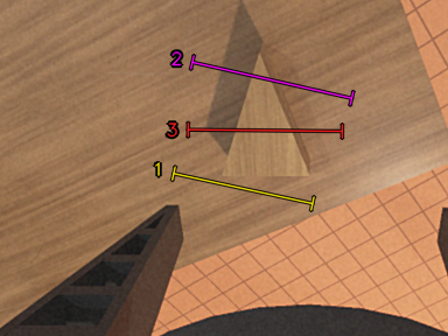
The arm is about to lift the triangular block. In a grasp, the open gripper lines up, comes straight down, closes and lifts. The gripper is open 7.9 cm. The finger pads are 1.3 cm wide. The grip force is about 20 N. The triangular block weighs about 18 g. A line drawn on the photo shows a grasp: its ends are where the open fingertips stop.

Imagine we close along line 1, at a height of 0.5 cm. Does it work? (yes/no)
no
